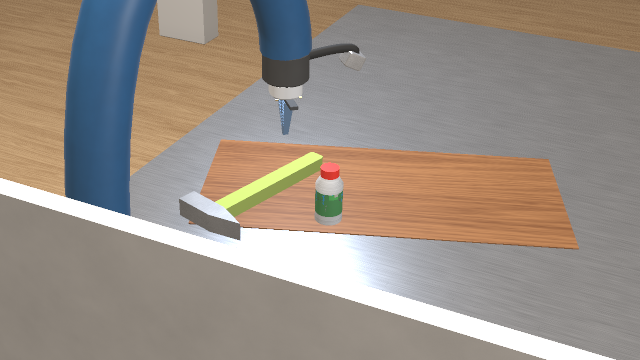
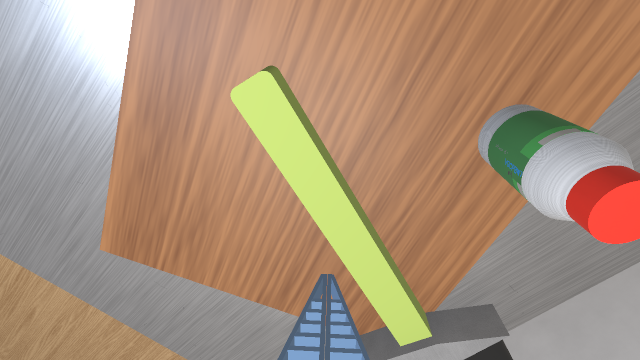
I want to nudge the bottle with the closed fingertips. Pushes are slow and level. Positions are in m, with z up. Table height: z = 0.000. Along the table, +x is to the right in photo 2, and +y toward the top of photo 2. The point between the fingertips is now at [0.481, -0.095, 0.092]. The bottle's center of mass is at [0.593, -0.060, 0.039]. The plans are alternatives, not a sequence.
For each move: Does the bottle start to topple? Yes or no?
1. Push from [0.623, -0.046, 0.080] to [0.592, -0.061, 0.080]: Yes
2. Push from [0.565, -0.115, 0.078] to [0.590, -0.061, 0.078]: Yes
